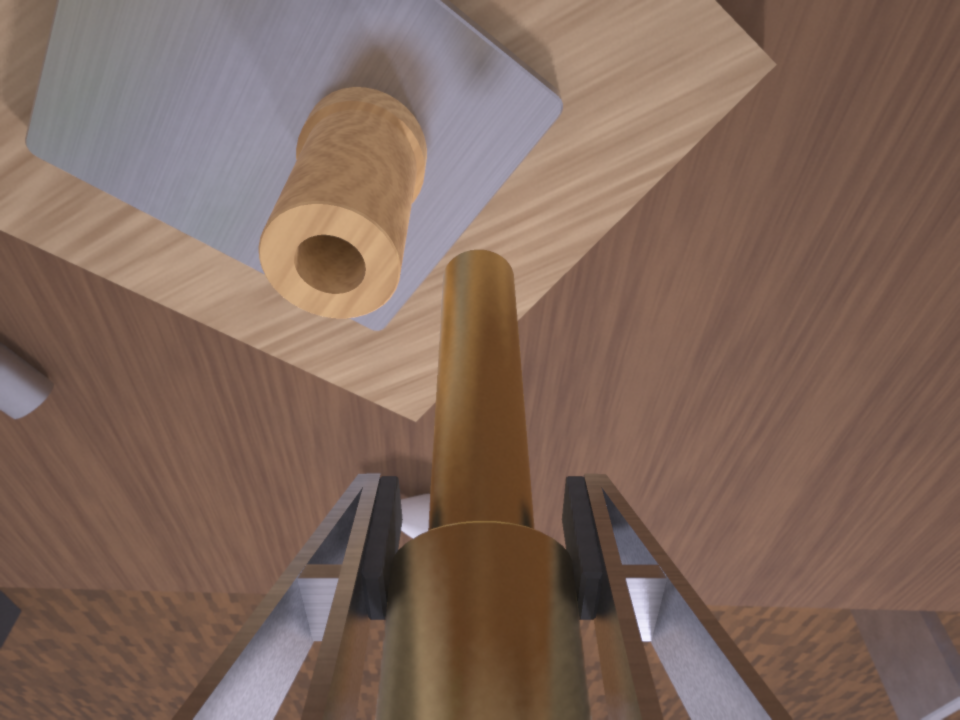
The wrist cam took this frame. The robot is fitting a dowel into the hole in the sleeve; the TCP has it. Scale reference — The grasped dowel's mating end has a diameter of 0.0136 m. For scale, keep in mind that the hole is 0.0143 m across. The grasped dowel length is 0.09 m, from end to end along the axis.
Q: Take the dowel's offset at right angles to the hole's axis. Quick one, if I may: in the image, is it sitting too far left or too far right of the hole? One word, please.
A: right

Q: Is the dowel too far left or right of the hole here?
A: right

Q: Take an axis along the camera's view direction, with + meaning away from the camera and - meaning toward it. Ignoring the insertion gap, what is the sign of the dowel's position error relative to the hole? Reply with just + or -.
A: -
